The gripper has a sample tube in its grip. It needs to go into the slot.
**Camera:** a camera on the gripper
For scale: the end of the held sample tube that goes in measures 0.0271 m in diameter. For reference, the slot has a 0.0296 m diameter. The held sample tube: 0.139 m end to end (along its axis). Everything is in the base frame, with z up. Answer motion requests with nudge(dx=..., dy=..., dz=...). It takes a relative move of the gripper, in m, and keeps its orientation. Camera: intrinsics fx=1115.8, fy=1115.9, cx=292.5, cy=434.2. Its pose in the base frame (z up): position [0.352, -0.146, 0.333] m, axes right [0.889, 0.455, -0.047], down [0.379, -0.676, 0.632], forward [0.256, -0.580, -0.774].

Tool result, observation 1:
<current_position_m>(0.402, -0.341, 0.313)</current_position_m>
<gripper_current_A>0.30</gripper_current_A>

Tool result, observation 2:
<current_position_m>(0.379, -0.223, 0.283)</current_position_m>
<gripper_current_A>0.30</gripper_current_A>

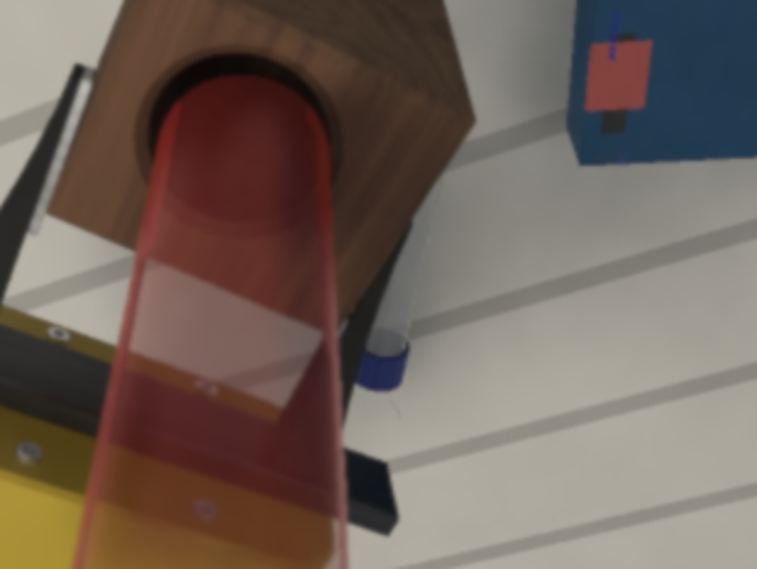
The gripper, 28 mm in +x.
nudge(dx=0.028, dy=0.000, dz=0.000)
